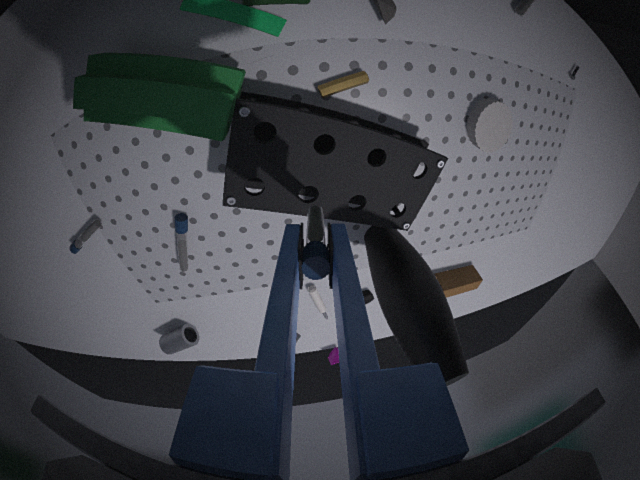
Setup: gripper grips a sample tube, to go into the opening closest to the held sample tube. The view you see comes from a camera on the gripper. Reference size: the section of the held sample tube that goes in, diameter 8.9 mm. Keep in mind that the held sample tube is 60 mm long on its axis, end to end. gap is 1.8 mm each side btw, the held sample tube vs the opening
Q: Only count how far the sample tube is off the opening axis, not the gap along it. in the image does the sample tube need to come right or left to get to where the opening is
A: left

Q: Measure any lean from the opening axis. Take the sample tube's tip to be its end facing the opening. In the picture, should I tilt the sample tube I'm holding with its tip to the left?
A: Yes

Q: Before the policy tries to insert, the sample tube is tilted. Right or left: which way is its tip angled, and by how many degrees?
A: Right, 6 degrees

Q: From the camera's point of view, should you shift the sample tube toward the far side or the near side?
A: The near side

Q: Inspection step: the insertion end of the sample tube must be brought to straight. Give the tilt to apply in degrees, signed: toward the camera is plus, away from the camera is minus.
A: 16°

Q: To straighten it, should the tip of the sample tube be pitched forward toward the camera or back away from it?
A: The tip should be pitched forward toward the camera.

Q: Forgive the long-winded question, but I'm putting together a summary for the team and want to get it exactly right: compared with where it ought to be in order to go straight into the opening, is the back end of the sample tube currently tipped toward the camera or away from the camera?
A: Toward
